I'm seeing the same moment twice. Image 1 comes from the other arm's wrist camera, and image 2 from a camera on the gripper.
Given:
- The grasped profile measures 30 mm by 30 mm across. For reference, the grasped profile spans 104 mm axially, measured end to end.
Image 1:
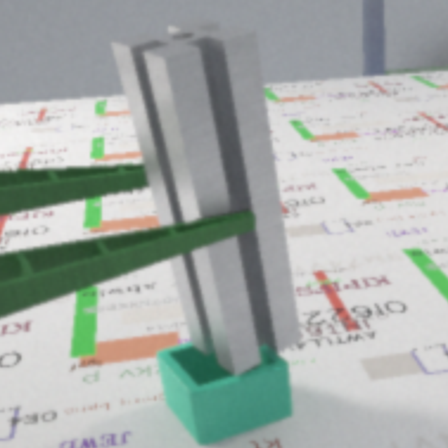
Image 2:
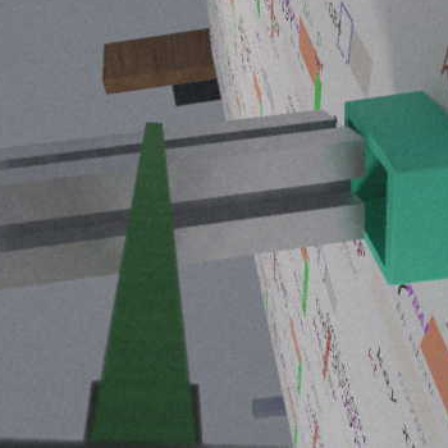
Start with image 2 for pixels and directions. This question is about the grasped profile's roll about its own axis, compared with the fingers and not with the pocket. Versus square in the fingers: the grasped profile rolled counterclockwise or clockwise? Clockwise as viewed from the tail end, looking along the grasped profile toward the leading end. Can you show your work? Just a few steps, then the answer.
Across its leading end, its midline runs from (341, 122) to (342, 215)
Square in the fingers, that would run from (345, 126) to (338, 210)
So it's rolled about 10° counterclockwise
=> Counterclockwise

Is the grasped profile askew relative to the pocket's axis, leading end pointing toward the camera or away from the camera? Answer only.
Away

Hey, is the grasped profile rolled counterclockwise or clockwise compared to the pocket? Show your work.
Across its leading end, its midline runs from (341, 122) to (342, 215)
Matched to the pocket, that would run from (345, 125) to (338, 211)
So it's rolled about 9° counterclockwise
=> Counterclockwise

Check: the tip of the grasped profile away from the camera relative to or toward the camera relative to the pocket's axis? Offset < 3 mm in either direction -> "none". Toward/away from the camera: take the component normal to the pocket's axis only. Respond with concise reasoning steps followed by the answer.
Image 2: leading end at (341, 170), pocket at (365, 188)
Image 1: leading end at (246, 342), pocket at (221, 357)
Let g be the gap along the axis, d the offset away from image 2's camera, and s the offset downward in image 2
s ≈ -6.2 mm
In image 2 it looks 5.6 mm out along the axis: 0.96 g + 0.27 d + 0.01 s = 5.6
In image 1 it looks 10.0 mm across the axis (right is positive): 0.58 d - 0.82 s = 10.0
Solving: g = 3.5 mm, d = 8.5 mm
=> Away

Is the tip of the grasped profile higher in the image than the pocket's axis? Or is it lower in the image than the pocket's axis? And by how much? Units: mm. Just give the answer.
Higher, 6.2 mm

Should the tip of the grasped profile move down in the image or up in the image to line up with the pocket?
Down
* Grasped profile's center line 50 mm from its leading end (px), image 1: (220, 216)
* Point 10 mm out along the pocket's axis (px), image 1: (217, 333)
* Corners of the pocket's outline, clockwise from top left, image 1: (167, 352), (241, 331), (276, 362), (198, 386)
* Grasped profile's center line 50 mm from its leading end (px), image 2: (177, 191)
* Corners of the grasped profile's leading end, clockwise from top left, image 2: (322, 109), (365, 139), (364, 239), (323, 194)
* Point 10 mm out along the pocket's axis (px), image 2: (330, 193)
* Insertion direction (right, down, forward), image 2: [0.99, -0.14, -0.06]
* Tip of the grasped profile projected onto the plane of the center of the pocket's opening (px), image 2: (353, 168)
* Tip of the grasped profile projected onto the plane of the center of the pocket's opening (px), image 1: (247, 350)

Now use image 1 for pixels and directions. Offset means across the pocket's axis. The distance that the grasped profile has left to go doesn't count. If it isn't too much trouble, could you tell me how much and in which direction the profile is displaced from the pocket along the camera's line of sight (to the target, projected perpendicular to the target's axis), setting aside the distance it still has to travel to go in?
3.6 mm away from the camera
